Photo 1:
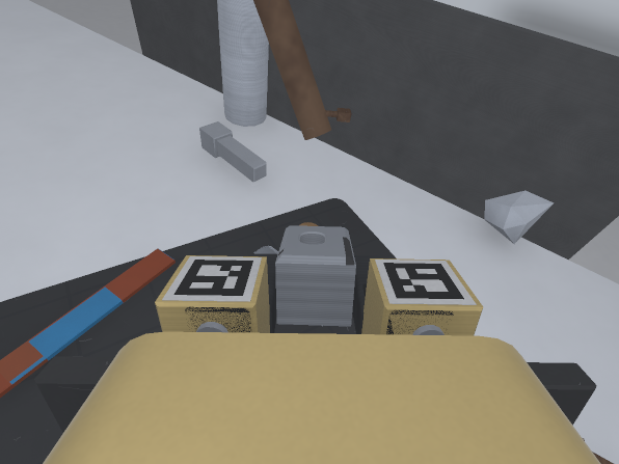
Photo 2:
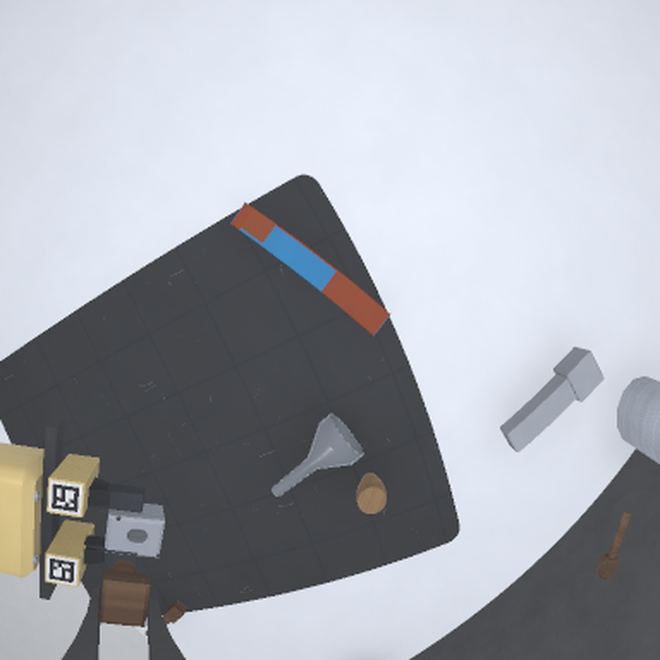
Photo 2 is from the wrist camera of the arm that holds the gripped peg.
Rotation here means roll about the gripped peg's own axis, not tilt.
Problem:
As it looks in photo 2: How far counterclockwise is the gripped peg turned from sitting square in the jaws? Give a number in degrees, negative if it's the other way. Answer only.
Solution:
-6
